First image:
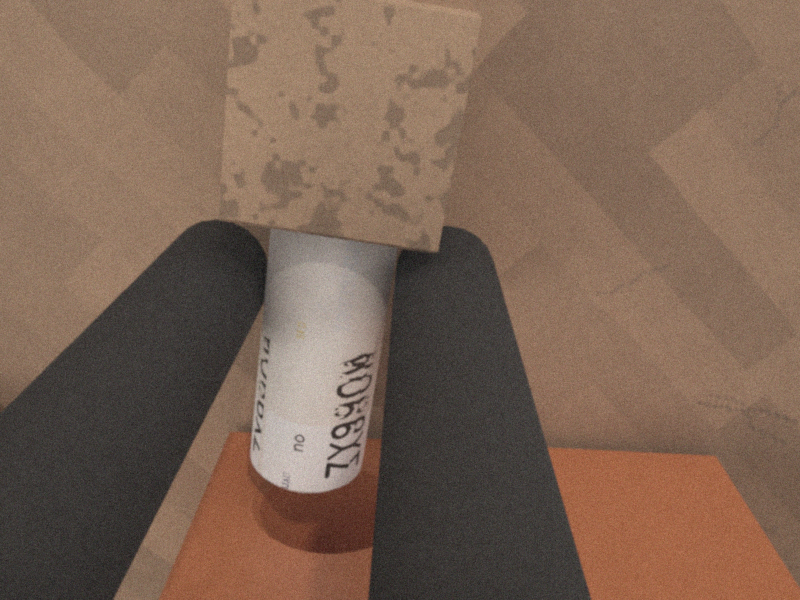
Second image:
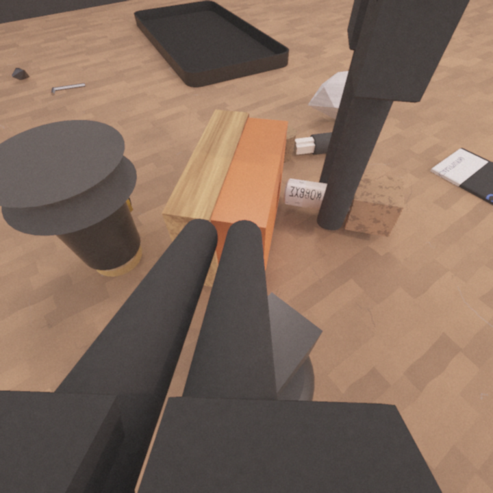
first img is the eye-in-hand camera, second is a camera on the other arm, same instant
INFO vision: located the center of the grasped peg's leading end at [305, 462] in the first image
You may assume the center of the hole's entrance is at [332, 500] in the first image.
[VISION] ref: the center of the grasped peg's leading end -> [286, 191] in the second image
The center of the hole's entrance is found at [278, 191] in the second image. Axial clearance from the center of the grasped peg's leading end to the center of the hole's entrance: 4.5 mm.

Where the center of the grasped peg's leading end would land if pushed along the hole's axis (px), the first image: [305, 487]
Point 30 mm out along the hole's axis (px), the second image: [326, 197]
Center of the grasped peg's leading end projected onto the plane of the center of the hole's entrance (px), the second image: [279, 190]
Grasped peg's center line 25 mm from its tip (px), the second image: [324, 197]

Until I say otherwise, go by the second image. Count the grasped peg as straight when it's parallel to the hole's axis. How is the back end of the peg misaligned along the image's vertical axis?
Tilted down

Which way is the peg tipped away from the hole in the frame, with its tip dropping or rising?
rising
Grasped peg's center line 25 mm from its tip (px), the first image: [325, 313]

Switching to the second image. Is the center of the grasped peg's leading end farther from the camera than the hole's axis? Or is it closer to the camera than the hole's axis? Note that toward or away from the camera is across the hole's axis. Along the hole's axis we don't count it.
Farther

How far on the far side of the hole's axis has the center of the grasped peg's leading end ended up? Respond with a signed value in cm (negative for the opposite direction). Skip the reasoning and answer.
0.52
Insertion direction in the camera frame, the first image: [-0.04, 0.93, 0.37]
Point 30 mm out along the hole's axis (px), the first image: [335, 313]

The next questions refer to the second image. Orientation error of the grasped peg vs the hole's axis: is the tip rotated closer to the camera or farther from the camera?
Farther

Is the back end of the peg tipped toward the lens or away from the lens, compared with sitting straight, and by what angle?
Toward the lens, 7°
